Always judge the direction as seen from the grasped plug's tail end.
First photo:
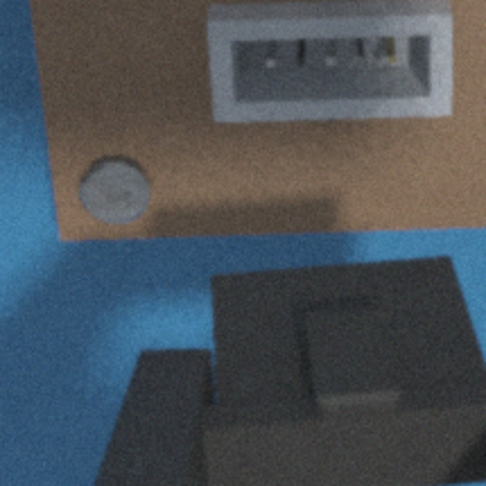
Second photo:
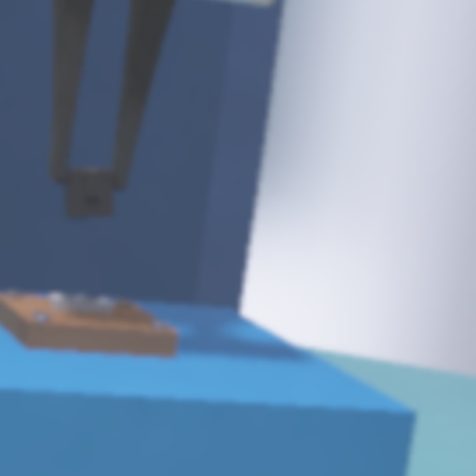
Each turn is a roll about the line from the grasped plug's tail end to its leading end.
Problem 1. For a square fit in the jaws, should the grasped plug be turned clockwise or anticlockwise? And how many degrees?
Clockwise, 1 degree
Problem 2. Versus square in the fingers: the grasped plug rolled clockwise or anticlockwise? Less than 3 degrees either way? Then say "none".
none
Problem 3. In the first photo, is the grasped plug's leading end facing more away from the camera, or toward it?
Away
